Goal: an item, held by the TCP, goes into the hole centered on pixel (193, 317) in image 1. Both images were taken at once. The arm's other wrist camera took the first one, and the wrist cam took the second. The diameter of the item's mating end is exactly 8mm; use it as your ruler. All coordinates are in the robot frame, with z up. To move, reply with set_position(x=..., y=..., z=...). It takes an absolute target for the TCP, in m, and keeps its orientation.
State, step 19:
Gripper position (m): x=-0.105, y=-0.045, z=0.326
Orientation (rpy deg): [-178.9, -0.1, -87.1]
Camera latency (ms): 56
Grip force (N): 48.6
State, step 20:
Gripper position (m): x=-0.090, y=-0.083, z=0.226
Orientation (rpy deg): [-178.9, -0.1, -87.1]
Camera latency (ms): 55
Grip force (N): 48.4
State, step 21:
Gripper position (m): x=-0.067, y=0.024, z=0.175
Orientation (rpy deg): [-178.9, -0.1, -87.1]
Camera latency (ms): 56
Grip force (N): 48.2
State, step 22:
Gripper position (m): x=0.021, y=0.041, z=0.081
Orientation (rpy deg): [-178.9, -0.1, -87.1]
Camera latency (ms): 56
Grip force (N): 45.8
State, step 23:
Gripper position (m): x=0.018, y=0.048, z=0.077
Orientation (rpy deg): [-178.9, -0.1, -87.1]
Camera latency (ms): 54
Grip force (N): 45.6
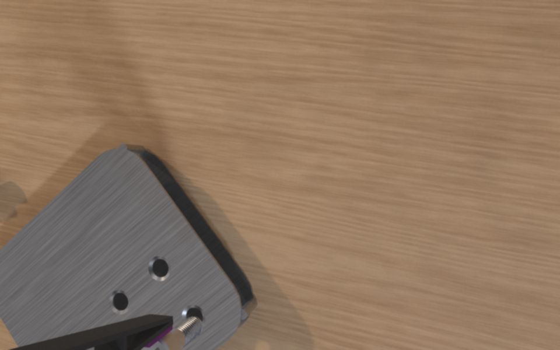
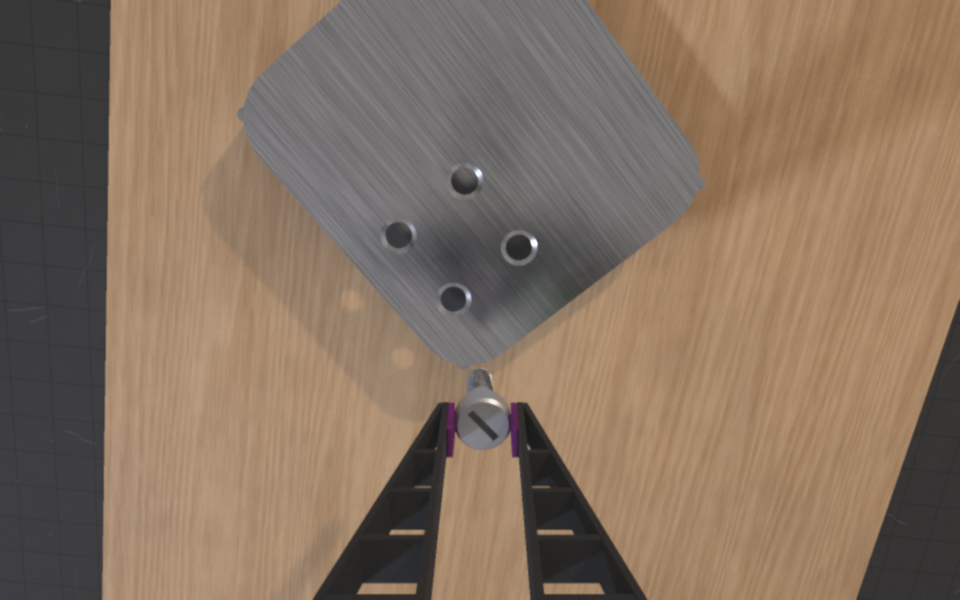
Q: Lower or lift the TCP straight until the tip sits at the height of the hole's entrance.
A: set_position(x=0.018, y=0.048, z=0.045)
